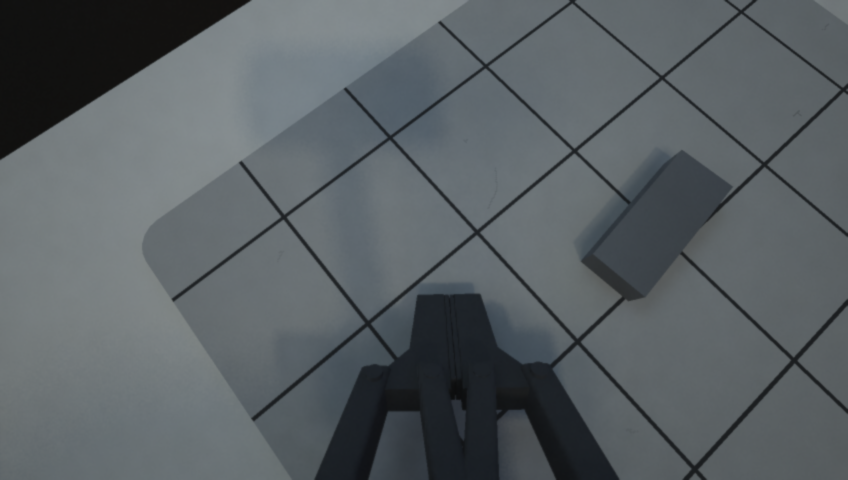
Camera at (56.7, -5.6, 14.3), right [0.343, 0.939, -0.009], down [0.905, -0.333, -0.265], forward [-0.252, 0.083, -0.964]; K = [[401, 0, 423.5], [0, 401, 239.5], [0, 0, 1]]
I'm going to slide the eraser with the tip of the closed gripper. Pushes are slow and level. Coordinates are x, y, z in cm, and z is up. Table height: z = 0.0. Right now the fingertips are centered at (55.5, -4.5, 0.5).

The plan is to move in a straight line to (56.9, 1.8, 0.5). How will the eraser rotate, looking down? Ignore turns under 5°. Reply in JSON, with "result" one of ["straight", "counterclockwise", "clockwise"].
{"result": "counterclockwise"}

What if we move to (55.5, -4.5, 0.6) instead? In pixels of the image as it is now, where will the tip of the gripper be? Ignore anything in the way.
(448, 304)

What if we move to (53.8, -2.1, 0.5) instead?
(492, 237)

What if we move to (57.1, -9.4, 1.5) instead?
(314, 408)

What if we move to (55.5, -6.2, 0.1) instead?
(401, 323)

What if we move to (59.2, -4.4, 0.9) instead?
(494, 414)
